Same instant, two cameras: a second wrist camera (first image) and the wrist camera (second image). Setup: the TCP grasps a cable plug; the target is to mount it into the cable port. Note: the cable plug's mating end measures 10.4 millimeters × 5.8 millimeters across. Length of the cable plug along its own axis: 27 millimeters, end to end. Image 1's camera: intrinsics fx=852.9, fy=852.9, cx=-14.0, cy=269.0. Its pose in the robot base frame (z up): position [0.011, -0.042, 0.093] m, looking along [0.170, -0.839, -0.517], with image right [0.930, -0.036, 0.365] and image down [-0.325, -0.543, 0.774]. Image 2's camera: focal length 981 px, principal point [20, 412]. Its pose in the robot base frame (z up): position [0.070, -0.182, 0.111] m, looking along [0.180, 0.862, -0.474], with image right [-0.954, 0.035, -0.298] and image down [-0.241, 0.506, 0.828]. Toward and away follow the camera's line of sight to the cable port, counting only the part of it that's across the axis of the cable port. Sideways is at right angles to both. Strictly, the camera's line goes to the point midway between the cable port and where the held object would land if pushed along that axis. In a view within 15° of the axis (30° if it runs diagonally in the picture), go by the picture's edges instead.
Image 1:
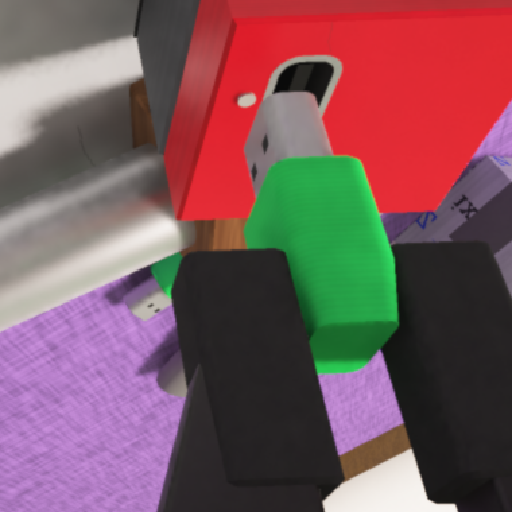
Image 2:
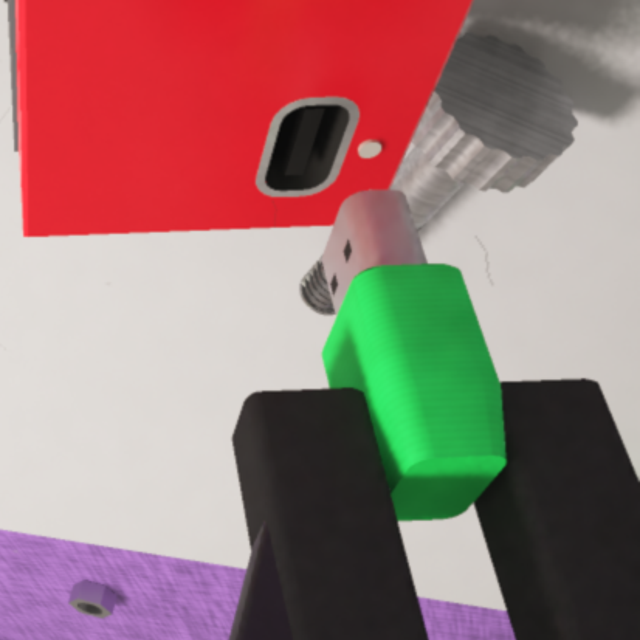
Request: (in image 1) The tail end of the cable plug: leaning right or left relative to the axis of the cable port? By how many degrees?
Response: 1° left
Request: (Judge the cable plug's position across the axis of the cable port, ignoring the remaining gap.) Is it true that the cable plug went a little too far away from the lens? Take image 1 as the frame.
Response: No
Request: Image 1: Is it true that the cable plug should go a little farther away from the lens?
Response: Yes
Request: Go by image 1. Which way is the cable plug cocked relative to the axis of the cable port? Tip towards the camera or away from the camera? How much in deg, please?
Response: 1° towards
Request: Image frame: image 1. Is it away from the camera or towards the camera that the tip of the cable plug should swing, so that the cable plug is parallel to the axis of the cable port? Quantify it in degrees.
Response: 1° away
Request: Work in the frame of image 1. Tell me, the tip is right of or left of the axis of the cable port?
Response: Left
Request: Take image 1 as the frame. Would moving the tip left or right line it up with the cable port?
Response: Right
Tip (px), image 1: [277, 124]
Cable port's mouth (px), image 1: [297, 96]
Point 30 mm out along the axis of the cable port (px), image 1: [370, 322]
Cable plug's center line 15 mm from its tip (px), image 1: [310, 240]
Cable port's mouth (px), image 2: [305, 149]
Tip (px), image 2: [362, 228]
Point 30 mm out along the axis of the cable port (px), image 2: [376, 433]
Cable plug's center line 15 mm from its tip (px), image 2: [401, 363]
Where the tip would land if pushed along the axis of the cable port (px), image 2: [346, 171]
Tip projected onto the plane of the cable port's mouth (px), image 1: [264, 77]
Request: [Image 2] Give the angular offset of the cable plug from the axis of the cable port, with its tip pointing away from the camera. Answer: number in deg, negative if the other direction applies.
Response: 2
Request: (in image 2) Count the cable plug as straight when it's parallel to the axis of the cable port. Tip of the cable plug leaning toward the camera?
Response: No
